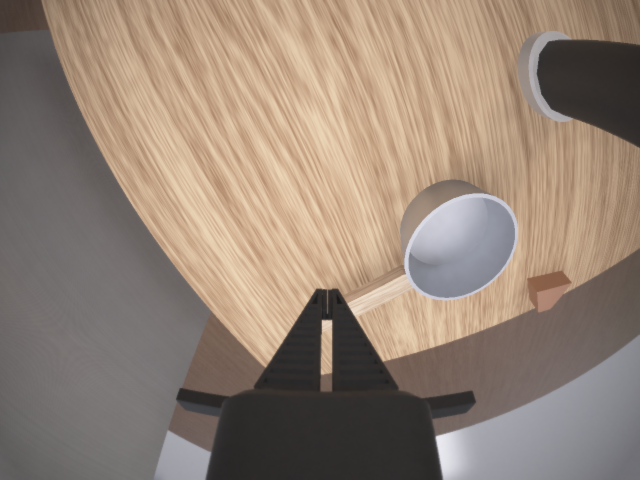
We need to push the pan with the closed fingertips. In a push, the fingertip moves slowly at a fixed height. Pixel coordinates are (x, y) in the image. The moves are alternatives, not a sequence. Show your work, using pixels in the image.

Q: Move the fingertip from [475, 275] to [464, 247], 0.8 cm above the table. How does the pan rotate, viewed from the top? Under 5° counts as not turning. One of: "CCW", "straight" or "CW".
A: Center of mass: [444, 241]
Looking along the push, its line passes 1.7 cm right of the center of mass.
Pushing on the right turns it counterclockwise.
Answer: CCW

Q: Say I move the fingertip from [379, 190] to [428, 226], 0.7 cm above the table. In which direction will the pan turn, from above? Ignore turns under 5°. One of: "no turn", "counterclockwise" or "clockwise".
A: Center of mass: [444, 241]
Looking along the push, its line passes 0.1 cm right of the center of mass.
That leaves almost no lever to turn it.
Answer: no turn
